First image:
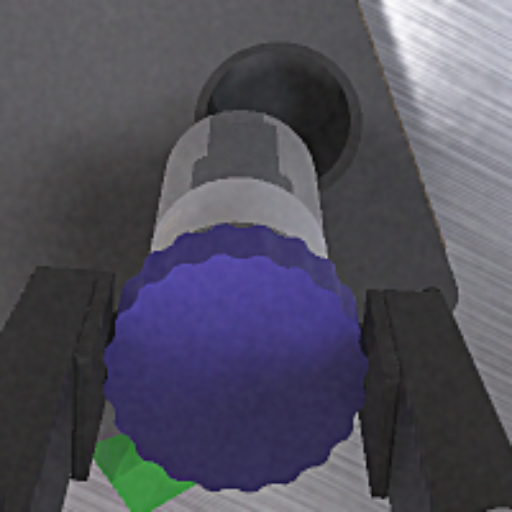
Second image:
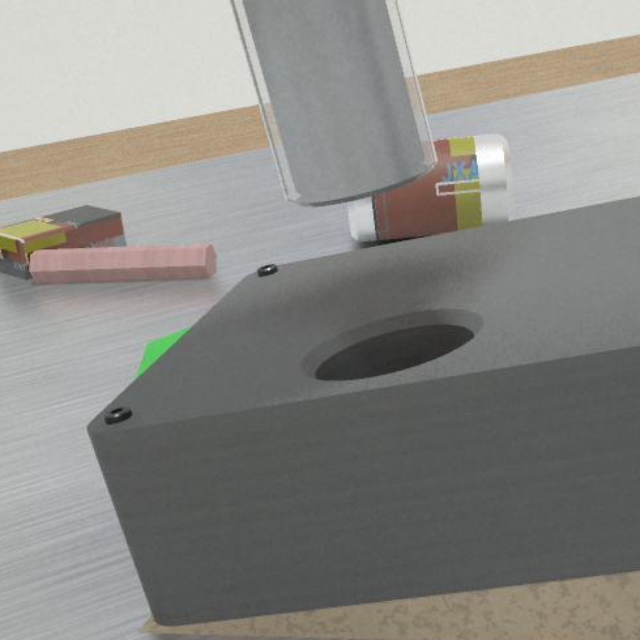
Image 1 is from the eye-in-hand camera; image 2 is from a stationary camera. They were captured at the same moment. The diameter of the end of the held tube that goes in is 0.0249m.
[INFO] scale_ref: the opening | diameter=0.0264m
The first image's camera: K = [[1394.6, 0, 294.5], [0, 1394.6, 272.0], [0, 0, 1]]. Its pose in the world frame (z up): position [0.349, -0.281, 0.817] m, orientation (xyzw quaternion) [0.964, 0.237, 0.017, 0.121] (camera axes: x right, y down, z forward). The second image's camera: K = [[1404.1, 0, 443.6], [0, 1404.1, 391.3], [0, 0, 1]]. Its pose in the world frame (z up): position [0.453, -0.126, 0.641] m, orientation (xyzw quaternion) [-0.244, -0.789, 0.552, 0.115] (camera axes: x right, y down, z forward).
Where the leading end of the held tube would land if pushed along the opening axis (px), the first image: (241, 138)
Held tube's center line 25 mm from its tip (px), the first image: (239, 235)
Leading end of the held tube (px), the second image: (363, 184)
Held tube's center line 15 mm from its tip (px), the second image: (338, 92)
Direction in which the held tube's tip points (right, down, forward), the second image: [0.24, 0.91, 0.33]
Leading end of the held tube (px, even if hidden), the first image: (240, 181)
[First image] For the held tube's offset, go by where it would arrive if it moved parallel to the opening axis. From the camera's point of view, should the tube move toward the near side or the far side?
Toward the near side.
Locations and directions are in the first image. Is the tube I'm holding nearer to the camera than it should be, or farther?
It's farther than it should be.
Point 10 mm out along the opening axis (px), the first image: (279, 141)
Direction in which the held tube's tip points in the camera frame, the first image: [-0.03, -0.38, 0.93]
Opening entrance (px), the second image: (391, 343)
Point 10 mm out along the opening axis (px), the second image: (375, 284)
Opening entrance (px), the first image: (278, 125)
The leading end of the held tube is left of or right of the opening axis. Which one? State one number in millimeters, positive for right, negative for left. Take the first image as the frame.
-7
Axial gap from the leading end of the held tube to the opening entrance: 25 mm
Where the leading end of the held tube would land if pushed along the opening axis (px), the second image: (401, 328)
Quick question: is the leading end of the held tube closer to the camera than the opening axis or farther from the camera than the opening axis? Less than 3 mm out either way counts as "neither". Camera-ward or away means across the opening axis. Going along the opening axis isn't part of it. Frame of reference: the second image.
Farther
